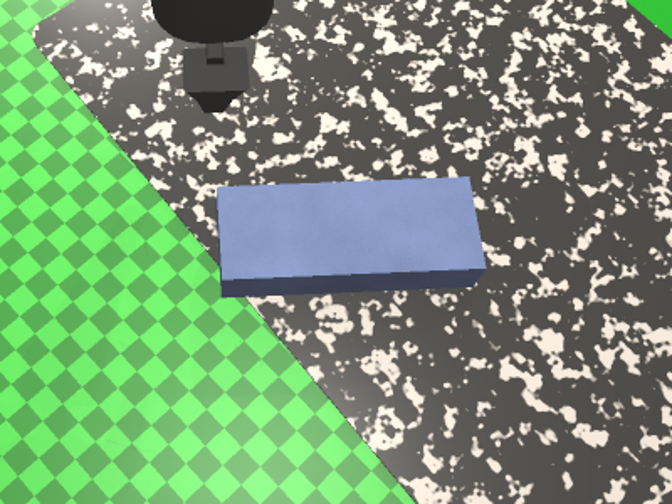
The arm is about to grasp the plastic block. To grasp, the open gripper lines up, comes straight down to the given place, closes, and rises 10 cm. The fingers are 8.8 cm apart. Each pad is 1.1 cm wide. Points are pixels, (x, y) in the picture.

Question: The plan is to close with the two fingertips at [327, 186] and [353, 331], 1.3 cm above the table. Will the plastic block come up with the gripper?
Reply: Yes
